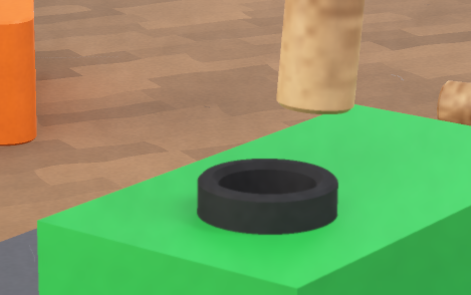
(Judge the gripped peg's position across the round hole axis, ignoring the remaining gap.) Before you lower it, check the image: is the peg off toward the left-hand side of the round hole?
No
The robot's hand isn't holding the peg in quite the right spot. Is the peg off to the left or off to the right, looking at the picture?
It's off to the right.
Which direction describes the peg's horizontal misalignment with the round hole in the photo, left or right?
Right
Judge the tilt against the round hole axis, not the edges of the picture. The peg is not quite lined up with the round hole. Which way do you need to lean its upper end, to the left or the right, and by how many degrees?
To the left, 4°
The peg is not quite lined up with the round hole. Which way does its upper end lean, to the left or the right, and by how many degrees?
To the right, 4°
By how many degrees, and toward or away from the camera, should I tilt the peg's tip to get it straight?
4 degrees, away from the camera.
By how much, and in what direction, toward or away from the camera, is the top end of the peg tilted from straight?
4° away from the camera
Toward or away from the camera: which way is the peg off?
Away from the camera
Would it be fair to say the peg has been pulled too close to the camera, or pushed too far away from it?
pushed
